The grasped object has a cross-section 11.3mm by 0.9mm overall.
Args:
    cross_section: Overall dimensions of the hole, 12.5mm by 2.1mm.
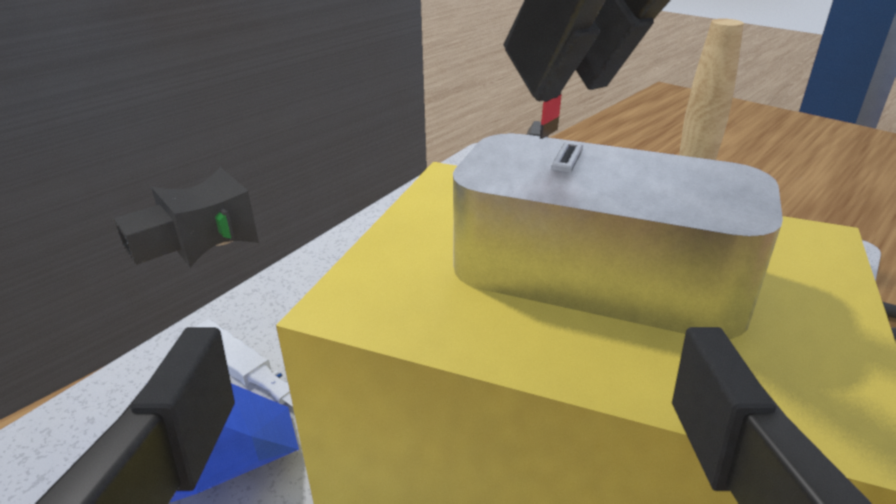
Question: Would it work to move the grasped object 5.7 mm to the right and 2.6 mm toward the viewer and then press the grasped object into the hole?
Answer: No. Swing the grasped object's rear end 6 degrees toward the viewer, pivoting on its leading end. Turn it 10 degrees anticlockwise, as seen from its rear end. Then make that move, and push it straight in.
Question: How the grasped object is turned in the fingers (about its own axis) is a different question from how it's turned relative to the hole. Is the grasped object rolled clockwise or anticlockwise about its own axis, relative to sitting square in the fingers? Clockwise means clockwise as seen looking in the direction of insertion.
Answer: anticlockwise
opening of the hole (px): (567, 153)
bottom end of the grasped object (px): (548, 134)
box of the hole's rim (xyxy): [559, 144, 576, 163]
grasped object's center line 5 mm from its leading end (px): (550, 116)
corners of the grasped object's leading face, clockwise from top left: (539, 138), (555, 129), (558, 129), (542, 139)
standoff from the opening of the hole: 4.3 mm
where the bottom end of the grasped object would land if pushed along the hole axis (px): (547, 148)
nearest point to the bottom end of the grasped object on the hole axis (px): (569, 139)
